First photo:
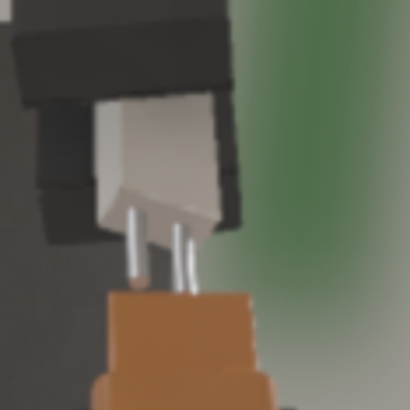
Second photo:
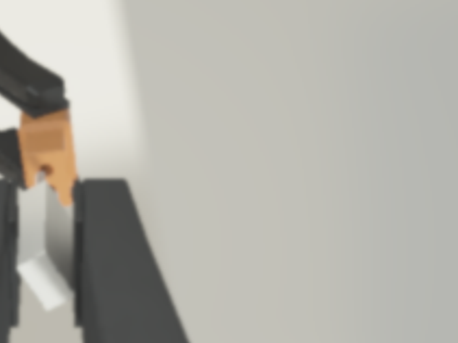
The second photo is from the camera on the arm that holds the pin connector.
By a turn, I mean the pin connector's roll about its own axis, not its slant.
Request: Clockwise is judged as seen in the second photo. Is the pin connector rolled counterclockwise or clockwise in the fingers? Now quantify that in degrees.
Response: Counterclockwise, 30°

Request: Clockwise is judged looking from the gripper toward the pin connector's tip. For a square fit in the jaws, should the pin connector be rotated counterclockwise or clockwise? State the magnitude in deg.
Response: Clockwise, 30°

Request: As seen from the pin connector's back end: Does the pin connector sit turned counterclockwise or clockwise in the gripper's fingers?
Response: Counterclockwise

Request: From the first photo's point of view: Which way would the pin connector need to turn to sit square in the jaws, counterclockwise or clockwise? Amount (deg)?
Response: Counterclockwise, 30°
